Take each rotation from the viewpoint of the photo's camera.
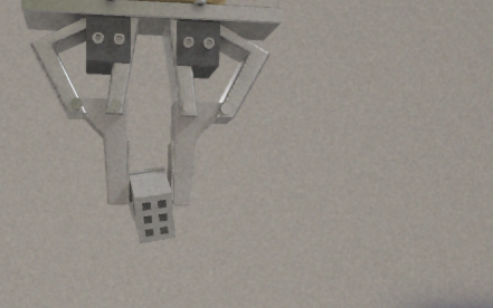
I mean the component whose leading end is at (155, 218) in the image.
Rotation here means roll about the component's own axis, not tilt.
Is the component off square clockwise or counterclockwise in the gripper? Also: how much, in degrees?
counterclockwise, 9°
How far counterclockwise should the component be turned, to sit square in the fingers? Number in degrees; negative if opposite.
-9
